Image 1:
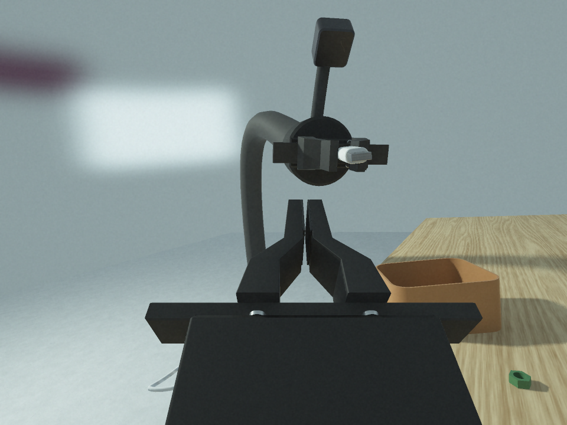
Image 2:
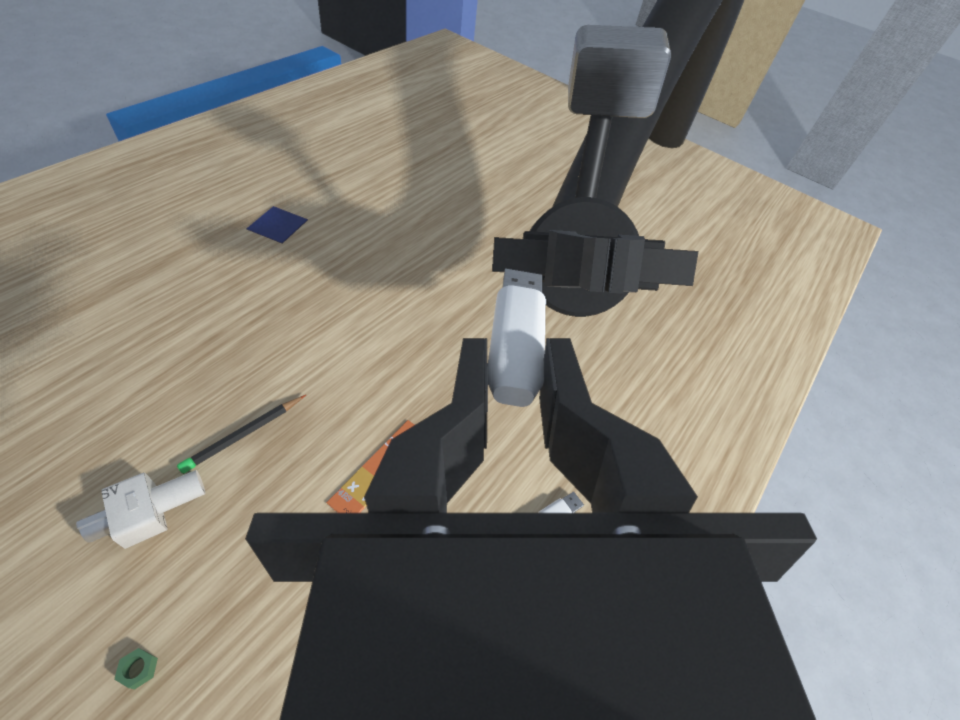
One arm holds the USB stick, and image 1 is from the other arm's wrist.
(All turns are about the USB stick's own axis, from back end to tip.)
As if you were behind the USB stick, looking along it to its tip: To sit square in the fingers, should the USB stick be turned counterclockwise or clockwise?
counterclockwise
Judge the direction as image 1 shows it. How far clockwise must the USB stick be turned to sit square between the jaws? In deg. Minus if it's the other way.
+8
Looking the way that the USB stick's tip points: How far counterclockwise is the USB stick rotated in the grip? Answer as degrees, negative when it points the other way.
-8
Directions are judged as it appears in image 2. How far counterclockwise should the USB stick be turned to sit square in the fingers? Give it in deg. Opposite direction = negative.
+8
